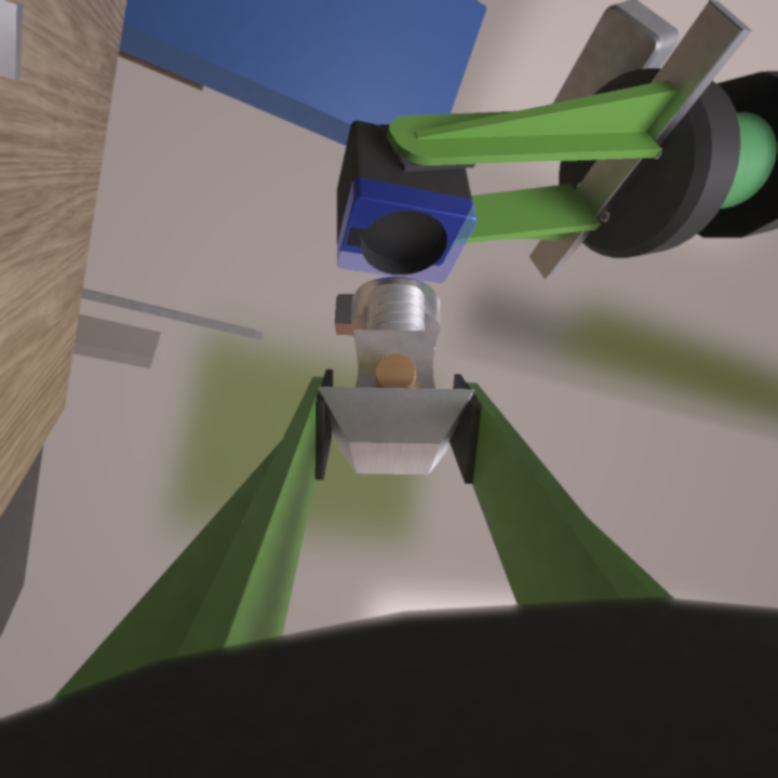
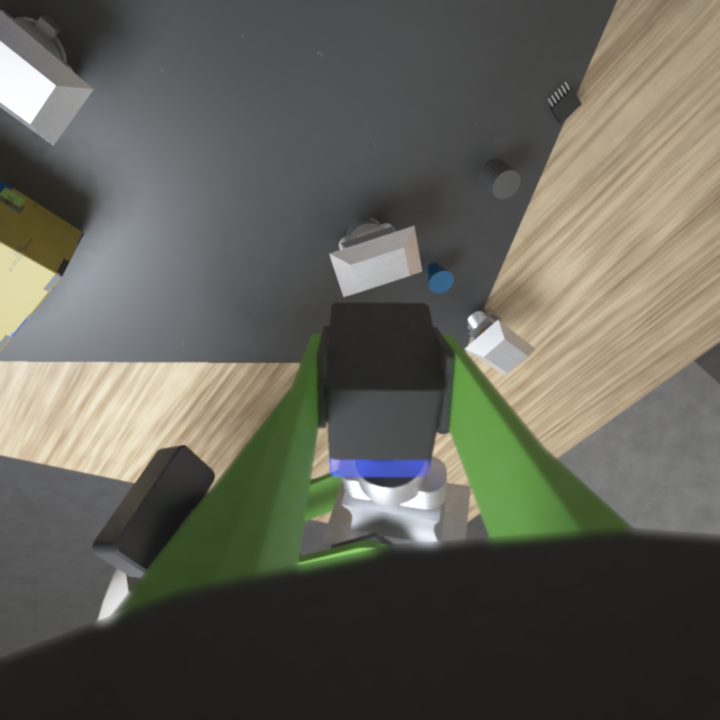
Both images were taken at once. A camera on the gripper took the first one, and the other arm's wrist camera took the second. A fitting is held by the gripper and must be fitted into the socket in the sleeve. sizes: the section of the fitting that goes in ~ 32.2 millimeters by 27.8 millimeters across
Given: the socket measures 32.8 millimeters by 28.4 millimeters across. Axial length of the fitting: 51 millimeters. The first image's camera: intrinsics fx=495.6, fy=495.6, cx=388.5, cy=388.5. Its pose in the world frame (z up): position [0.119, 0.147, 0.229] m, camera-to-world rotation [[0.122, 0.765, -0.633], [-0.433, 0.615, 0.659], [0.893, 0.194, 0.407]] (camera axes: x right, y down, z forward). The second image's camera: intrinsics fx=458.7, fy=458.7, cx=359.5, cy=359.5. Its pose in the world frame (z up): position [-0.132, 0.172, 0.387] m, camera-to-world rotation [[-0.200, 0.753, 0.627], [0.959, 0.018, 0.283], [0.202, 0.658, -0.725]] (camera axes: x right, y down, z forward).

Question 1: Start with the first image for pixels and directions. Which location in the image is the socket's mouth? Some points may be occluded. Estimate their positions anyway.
[404, 245]
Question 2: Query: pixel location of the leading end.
[395, 300]
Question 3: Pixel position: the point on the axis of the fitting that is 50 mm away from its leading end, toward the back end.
[393, 455]
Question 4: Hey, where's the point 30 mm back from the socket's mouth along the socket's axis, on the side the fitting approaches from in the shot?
[411, 318]
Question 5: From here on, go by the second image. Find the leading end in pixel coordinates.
[389, 456]
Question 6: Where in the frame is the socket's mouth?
[377, 427]
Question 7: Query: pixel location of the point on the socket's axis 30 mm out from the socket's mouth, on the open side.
[374, 479]
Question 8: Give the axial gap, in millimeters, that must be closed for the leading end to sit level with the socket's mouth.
19 mm
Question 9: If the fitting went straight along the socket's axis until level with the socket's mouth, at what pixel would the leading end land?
[392, 421]
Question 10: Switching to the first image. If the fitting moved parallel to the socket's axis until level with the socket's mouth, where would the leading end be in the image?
[391, 255]
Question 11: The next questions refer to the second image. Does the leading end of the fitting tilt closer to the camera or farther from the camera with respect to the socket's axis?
closer
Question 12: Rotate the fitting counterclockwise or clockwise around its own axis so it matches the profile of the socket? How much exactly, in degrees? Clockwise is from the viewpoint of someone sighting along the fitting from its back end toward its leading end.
clockwise, 15 degrees
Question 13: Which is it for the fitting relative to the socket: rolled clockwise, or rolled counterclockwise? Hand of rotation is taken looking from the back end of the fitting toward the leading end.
counterclockwise
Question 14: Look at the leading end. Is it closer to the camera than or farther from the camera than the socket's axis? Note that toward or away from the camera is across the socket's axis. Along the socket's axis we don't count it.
farther
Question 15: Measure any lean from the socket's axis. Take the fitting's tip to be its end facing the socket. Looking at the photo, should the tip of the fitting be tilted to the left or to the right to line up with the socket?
To the right.
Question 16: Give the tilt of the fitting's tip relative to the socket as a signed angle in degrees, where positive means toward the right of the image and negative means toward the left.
-8°
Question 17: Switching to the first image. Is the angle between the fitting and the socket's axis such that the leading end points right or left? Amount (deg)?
right, 5 degrees
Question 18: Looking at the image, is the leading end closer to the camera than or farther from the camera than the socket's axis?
farther
